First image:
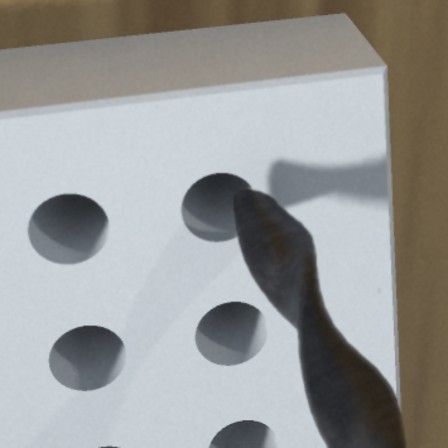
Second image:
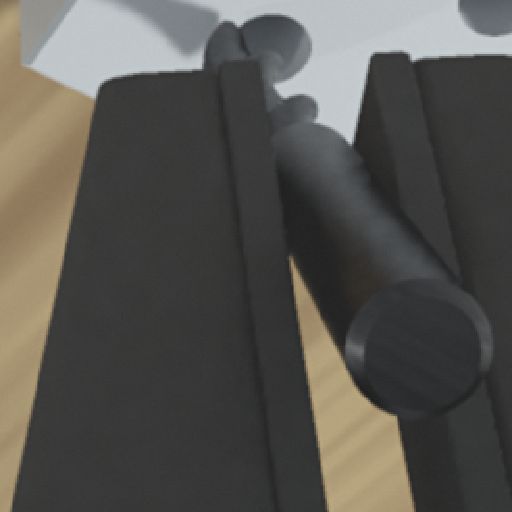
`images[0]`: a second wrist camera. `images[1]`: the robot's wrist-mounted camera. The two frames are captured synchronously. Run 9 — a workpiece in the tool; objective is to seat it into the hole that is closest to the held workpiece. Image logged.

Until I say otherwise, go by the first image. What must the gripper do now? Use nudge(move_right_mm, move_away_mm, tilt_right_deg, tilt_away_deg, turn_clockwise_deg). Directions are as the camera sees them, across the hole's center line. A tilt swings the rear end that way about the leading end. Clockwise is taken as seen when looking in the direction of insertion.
nudge(-3.5, 0.7, -11, -21, 0)
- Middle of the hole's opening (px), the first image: (219, 207)
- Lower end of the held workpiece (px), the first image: (257, 204)
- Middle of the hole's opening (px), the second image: (268, 50)
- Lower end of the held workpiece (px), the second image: (232, 56)
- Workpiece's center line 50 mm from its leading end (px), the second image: (344, 232)
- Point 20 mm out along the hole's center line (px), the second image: (304, 201)
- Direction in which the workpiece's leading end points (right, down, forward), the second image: [-0.03, -0.17, 0.99]
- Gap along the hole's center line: 2 mm
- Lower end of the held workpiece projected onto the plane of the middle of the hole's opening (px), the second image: (228, 41)
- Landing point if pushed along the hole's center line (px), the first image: (254, 193)

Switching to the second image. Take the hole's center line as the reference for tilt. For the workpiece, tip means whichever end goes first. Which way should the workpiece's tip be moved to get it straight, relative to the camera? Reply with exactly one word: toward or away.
toward
